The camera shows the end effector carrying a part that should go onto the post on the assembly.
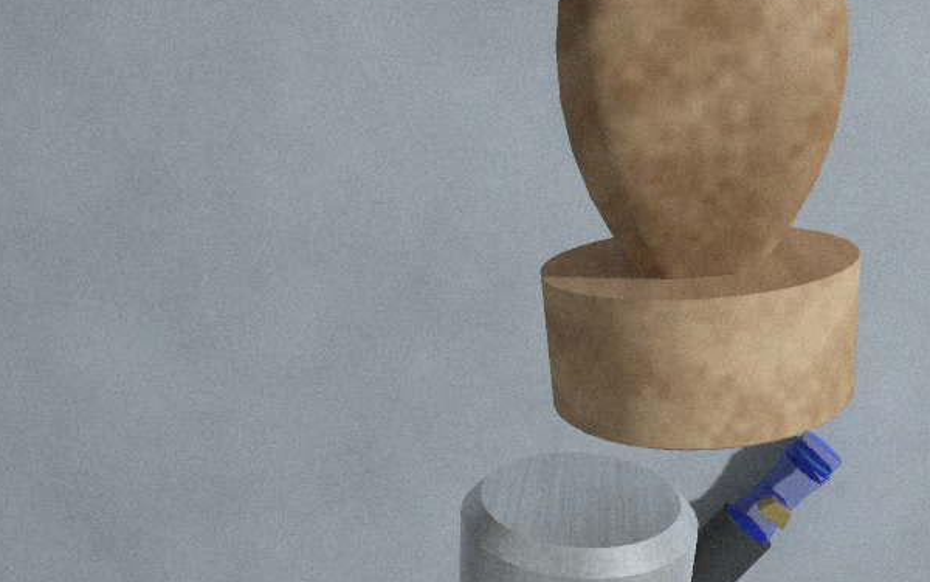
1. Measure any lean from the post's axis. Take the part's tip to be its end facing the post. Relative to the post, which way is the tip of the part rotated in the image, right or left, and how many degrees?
Right, 9 degrees

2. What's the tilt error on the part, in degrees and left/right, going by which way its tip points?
9° right

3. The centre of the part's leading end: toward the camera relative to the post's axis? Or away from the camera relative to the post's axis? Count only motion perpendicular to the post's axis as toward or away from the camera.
away
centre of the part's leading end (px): (699, 390)
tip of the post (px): (580, 495)
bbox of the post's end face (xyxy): [480, 452, 680, 548]
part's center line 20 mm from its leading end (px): (693, 178)
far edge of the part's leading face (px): (697, 344)
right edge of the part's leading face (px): (852, 383)
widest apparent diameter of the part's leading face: 300 px
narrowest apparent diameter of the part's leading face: 107 px
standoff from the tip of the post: 11.9 mm
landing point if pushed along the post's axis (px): (685, 497)
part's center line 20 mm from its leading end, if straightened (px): (727, 178)
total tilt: 9°
